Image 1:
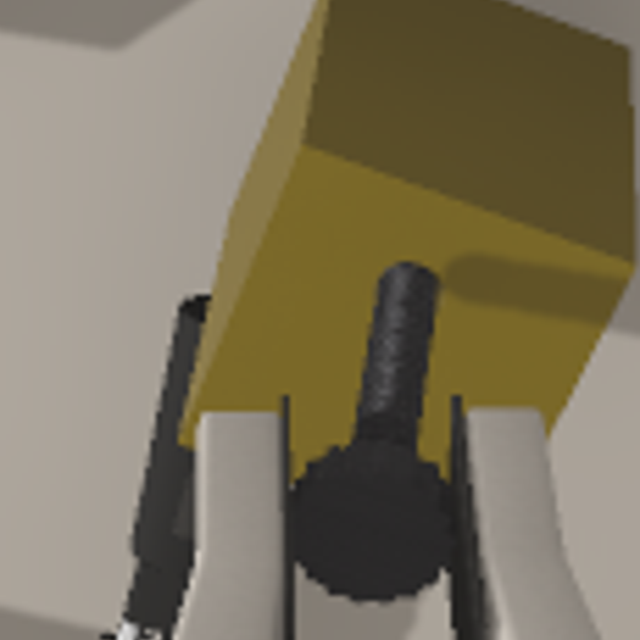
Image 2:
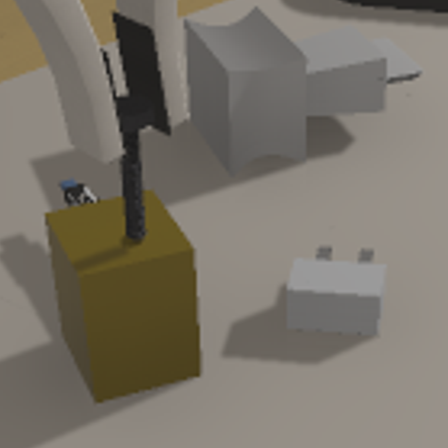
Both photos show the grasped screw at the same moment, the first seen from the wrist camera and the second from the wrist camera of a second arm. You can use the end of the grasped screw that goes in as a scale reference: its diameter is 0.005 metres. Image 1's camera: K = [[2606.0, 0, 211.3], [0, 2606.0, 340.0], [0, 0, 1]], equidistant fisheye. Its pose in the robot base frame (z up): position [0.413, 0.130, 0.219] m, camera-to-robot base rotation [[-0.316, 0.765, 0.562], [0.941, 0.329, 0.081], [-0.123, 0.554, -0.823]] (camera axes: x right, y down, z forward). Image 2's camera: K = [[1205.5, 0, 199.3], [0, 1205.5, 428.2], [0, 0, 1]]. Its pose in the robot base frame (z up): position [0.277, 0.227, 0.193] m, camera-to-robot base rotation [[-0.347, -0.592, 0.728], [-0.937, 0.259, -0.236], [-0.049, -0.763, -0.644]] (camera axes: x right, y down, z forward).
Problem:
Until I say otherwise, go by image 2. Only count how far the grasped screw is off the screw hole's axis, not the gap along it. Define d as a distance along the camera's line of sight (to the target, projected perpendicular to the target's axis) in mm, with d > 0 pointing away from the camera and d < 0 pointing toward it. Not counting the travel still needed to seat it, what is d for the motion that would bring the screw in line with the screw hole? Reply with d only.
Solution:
2
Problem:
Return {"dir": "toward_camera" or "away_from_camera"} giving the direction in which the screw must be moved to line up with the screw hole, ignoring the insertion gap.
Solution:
{"dir": "away_from_camera"}
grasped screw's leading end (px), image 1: (408, 285)
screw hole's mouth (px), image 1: (410, 294)
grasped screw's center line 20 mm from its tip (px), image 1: (386, 430)
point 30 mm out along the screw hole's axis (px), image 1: (385, 516)
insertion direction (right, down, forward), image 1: [0.12, -0.55, 0.82]
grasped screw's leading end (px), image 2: (136, 235)
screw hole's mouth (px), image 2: (130, 240)
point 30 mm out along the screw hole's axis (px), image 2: (119, 127)
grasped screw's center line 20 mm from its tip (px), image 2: (130, 159)
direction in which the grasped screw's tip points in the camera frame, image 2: [0.03, 0.77, 0.63]
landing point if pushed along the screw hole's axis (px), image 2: (137, 244)
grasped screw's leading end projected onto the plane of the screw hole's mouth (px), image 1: (410, 267)
